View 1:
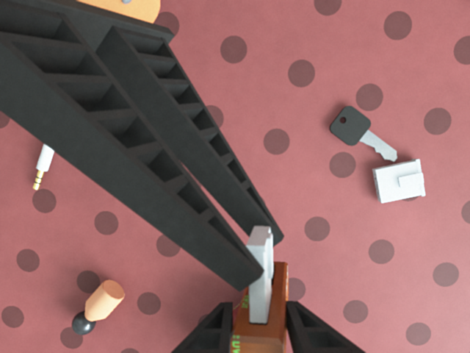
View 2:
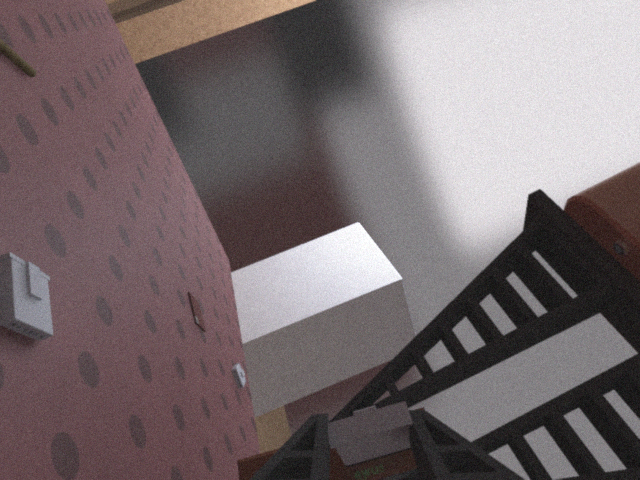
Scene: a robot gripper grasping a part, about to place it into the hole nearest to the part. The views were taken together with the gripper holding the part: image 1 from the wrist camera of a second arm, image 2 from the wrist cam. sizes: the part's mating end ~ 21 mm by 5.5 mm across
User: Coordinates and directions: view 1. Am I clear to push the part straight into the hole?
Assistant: Yes. It's lined up and straight, so push it straight in.
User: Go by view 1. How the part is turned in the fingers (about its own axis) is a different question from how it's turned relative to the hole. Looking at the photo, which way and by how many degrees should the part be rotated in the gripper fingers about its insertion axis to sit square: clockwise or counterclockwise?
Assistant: clockwise, 11.4°
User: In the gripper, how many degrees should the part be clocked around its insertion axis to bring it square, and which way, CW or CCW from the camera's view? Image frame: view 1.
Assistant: 11.4° CW
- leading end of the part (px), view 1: x=261, y=307
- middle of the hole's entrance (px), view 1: x=261, y=307
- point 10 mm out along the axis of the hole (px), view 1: x=260, y=280
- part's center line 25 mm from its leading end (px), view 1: x=259, y=238
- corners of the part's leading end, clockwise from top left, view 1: x=257, y=292, x=271, y=293, x=266, y=324, x=249, y=323
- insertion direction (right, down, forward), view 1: [0.04, 0.99, 0.13]
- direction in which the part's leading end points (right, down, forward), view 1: [0.04, 0.99, 0.12]
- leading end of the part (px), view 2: x=375, y=447
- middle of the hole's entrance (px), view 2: x=375, y=448
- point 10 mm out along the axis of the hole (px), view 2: x=373, y=439
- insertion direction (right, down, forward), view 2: [0.16, 0.60, 0.78]
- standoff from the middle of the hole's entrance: 0.2 mm
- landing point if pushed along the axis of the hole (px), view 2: x=375, y=447
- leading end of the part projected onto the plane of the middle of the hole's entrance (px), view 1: x=261, y=307
